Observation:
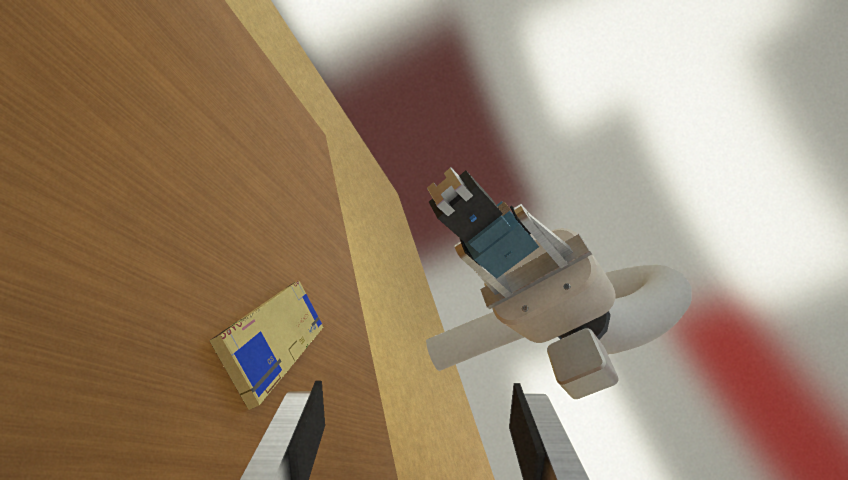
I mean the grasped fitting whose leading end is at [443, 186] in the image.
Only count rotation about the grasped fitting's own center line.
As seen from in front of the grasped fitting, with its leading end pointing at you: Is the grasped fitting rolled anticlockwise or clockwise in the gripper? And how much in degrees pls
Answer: 9° anticlockwise

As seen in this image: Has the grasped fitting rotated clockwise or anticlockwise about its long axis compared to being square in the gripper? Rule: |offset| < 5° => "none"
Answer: anticlockwise
